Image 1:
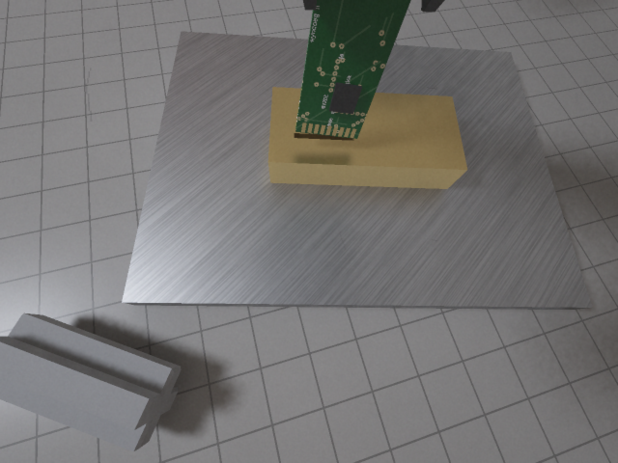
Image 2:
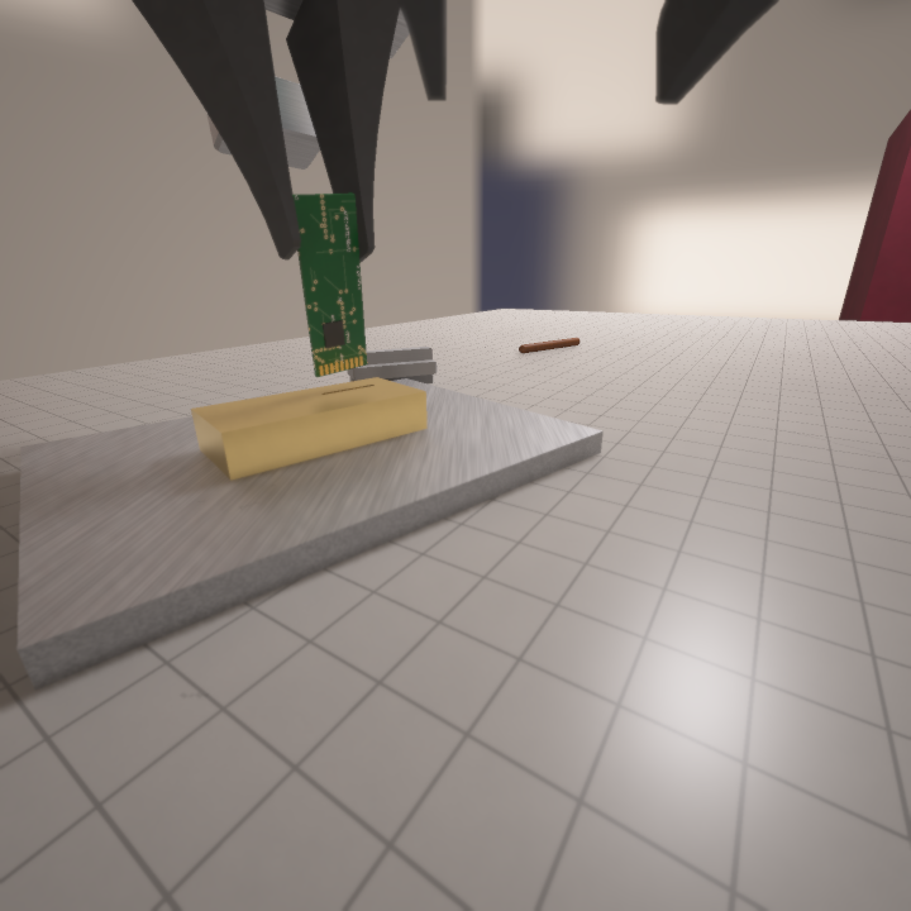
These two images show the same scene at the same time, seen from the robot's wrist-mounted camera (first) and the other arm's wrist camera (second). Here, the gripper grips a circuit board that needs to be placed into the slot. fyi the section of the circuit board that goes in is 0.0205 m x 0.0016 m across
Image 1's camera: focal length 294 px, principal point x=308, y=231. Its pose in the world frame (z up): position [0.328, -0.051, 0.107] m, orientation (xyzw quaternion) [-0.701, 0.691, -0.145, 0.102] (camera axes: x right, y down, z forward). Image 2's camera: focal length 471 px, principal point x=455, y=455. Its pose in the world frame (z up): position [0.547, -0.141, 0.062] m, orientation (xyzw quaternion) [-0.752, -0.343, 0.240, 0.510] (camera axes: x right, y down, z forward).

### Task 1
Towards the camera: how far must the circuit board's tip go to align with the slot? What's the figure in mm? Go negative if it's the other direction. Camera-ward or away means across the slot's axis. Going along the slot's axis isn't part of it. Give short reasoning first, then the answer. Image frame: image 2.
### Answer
Image 2: leading end at x=342, y=370, slot at x=348, y=389
Image 1: leading end at x=326, y=134, slot at x=324, y=136
Let g be the gap along the axis, d the offset away from image 2's camera, and s the offset to the right in image 2
s ≈ -1.8 mm
In image 2 it looks 6.9 mm out along the axis: 0.97 g + 0.22 d = 6.9
In image 1 it looks 1.0 mm out along the axis: 0.62 g - 0.74 d + 0.25 s = 1.0
Solving: g = 6.4 mm, d = 3.4 mm
So: 3.4
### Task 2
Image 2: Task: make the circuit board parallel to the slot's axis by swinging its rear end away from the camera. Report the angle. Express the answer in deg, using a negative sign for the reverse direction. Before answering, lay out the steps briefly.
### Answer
If it were straight, the circuit board would be seen about 79° from end-on
It's seen about 68° from end-on
Its rear end leans 79 - 68 = 11° towards the camera, so its leading end points away from the camera
So: 11
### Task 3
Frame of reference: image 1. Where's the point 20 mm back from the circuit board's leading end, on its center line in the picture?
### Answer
x=342, y=75
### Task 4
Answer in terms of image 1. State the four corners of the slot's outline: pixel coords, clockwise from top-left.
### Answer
x=294, y=133, x=353, y=135, x=353, y=140, x=294, y=138
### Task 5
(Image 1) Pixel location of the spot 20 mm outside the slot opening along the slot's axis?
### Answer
x=331, y=91
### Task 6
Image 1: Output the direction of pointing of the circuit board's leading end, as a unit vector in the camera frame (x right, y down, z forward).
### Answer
[-0.16, 0.50, 0.85]
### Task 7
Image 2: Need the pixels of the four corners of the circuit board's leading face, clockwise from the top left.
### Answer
x=314, y=376, x=365, y=363, x=367, y=365, x=317, y=377
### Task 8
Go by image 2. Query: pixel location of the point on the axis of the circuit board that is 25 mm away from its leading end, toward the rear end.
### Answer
x=334, y=300
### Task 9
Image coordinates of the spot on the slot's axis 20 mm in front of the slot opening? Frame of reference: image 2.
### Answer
x=343, y=332
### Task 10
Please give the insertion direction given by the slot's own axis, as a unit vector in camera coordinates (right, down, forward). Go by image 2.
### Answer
[0.01, 0.93, 0.36]
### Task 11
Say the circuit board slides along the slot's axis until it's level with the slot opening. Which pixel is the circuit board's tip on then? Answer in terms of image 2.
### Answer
x=343, y=387
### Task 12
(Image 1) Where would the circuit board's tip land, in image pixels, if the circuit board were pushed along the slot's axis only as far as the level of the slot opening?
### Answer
x=324, y=146
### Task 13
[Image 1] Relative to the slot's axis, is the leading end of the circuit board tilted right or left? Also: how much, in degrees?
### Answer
4° left
